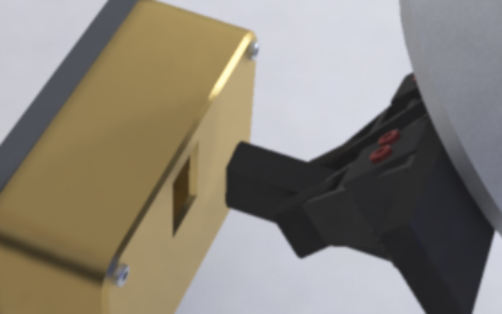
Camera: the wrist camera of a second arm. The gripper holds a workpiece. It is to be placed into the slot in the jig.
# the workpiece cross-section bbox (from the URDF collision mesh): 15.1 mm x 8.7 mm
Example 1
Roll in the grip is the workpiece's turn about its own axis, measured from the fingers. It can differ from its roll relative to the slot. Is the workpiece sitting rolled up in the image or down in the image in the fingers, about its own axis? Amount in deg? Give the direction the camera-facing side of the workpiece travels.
Down, 28 degrees
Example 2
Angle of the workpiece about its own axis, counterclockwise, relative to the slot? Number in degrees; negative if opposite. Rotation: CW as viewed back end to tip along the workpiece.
4
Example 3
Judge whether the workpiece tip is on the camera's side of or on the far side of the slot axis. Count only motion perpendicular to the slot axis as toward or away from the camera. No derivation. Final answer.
Far side
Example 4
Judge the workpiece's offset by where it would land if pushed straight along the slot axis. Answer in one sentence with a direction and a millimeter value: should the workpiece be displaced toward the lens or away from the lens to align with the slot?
It should be displaced 5.4 mm toward the lens.
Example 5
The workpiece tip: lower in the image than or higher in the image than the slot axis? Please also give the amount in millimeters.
Higher, 7.0 mm
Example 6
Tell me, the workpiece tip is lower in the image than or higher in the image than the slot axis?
Higher
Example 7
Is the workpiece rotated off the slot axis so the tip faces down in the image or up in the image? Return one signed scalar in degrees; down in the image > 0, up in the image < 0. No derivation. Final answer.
2
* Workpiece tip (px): (230, 173)
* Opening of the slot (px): (185, 189)
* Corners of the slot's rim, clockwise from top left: (196, 147), (194, 196), (175, 230), (175, 182)
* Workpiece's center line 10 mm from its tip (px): (272, 186)
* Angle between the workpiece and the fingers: 45 degrees
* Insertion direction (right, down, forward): [-0.91, -0.30, 0.27]
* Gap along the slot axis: 7.4 mm
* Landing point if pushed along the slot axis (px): (201, 162)
